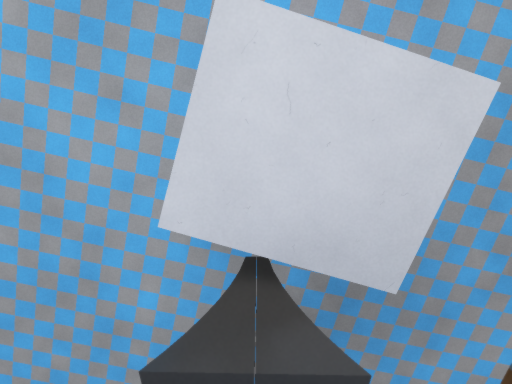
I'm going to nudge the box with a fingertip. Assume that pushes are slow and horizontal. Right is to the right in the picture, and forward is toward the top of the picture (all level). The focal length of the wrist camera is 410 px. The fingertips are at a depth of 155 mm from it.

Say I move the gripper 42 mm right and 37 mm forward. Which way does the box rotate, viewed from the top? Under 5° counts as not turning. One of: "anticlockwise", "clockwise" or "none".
anticlockwise

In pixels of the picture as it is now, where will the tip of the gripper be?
(376, 174)

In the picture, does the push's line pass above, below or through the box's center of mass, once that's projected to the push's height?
Below it
